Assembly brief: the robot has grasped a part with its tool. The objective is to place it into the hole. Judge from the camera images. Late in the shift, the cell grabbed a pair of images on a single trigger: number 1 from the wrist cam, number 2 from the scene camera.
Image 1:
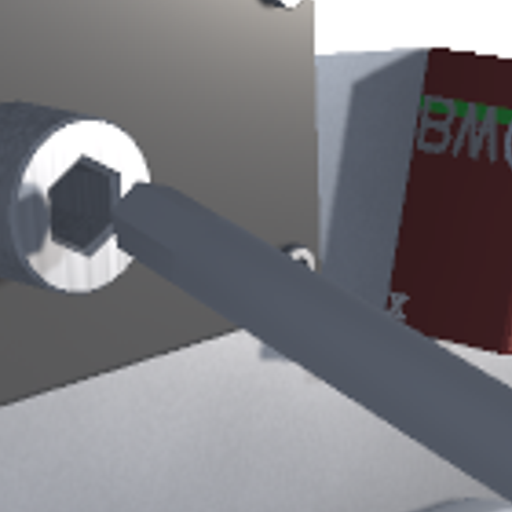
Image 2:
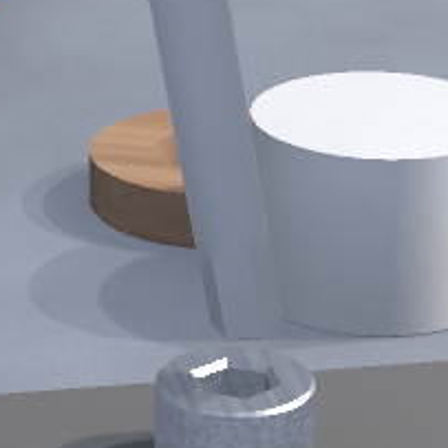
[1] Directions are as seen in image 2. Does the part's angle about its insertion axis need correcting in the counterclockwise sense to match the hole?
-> No.

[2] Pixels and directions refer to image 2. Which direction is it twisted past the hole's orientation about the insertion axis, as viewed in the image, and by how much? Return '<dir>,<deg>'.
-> counterclockwise,14

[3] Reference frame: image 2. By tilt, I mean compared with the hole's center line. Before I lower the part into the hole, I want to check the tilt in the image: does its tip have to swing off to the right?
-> No

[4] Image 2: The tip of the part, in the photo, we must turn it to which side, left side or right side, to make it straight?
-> left

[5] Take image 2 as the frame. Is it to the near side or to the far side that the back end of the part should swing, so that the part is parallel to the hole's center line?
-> far side

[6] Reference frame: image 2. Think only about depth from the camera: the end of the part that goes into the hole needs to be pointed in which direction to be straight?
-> Toward the camera
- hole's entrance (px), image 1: [86, 206]
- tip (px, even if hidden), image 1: [141, 215]
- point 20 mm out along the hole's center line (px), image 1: [259, 246]
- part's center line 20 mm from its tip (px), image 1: [279, 300]
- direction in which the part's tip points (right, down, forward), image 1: [-0.69, -0.40, 0.60]
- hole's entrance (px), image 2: [235, 378]
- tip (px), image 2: [247, 323]
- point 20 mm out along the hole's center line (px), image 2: [240, 182]
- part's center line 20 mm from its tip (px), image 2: [214, 143]
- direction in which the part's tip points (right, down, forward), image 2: [0.16, 0.79, 0.59]
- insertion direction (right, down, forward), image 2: [-0.01, 0.90, 0.44]
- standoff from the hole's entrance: 5.6 mm
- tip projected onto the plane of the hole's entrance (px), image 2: [245, 377]
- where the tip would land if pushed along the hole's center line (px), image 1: [95, 204]

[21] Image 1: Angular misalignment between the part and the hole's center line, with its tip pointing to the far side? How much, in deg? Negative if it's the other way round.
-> 8

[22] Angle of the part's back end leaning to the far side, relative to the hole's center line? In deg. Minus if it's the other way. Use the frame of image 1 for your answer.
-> -8
